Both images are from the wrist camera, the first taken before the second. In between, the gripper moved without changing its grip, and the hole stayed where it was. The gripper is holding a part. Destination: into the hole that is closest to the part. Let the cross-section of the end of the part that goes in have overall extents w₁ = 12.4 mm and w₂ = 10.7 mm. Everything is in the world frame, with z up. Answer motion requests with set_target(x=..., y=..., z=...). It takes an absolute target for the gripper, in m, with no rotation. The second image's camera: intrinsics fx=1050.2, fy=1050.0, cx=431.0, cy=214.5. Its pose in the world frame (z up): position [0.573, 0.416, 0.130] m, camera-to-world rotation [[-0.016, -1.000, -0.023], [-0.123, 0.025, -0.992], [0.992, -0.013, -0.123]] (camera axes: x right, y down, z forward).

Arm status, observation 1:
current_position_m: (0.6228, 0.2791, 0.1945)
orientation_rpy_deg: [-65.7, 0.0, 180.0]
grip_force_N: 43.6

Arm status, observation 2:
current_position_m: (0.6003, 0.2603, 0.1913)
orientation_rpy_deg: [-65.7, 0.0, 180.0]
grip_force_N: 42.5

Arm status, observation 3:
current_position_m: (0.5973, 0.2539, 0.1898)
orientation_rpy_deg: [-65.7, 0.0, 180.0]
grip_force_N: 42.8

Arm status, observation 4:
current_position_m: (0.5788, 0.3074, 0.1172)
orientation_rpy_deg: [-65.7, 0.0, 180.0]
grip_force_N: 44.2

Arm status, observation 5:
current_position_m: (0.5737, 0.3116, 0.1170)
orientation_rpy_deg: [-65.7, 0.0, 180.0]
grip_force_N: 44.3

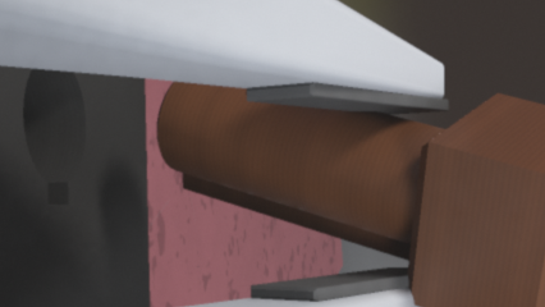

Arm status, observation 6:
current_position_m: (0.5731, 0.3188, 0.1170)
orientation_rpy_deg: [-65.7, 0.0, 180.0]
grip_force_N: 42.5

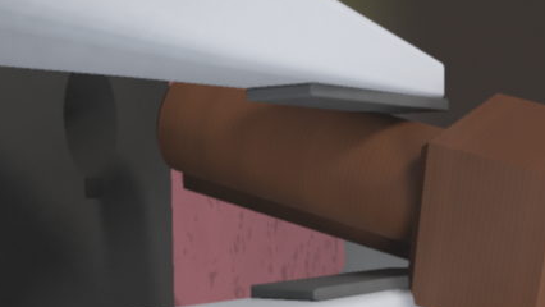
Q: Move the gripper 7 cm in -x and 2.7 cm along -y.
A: set_target(x=0.5031, y=0.2918, z=0.1170)
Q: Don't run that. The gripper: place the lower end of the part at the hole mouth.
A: set_target(x=0.5729, y=0.3209, z=0.1082)
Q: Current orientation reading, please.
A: [-65.7, 0.0, 180.0]
